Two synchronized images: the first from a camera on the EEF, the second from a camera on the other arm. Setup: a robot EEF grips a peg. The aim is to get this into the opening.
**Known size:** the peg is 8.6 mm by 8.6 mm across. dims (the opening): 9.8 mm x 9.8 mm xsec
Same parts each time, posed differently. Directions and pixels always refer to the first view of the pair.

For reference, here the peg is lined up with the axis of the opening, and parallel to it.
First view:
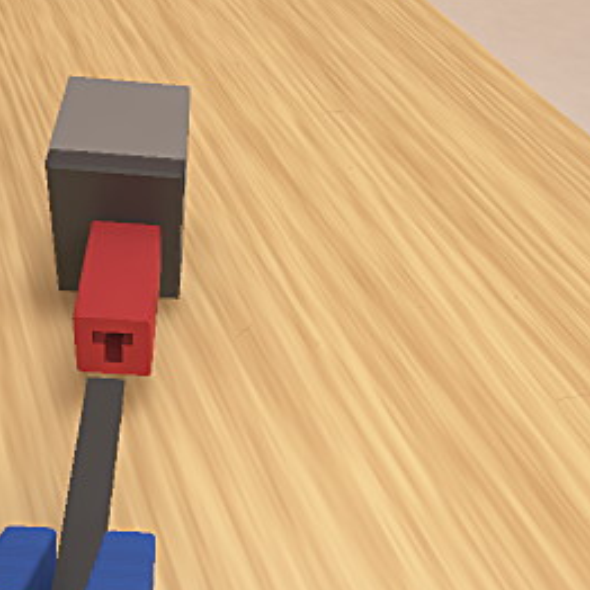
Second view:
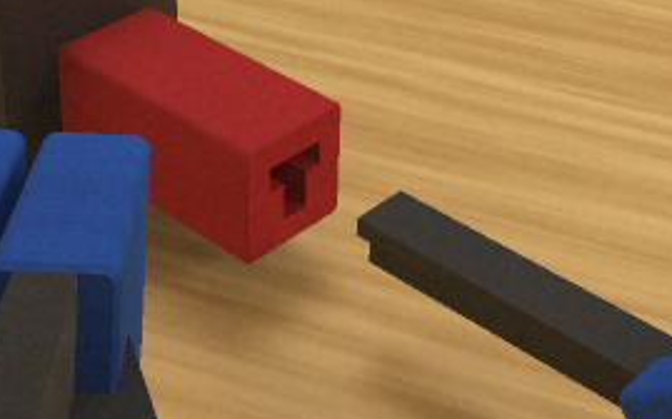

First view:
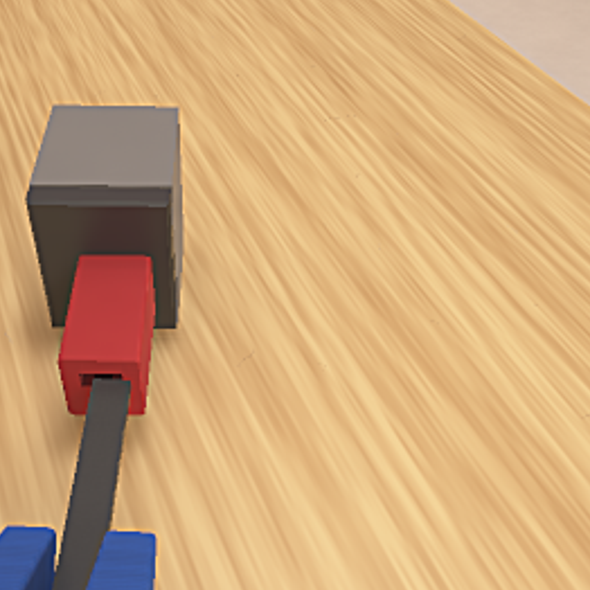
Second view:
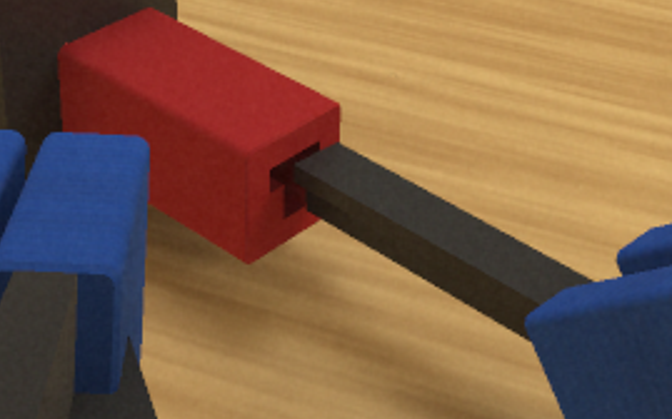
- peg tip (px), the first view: (113, 392)

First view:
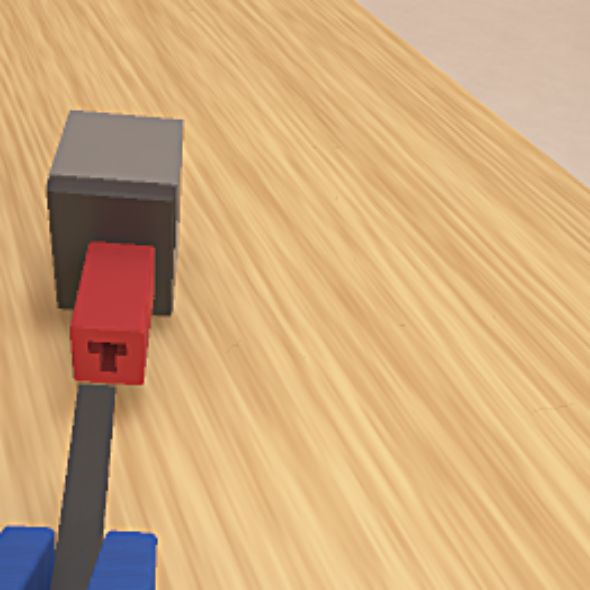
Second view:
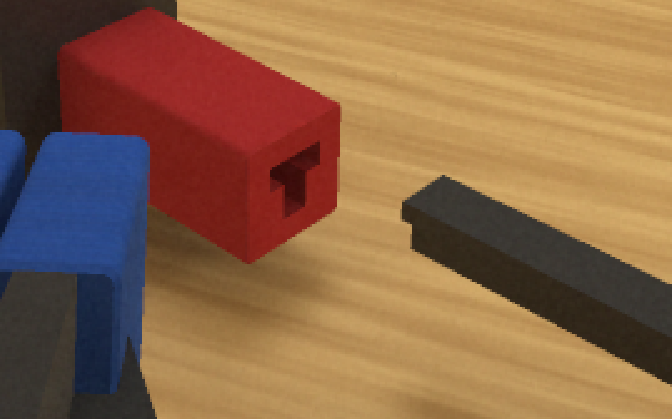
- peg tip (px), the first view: (97, 398)
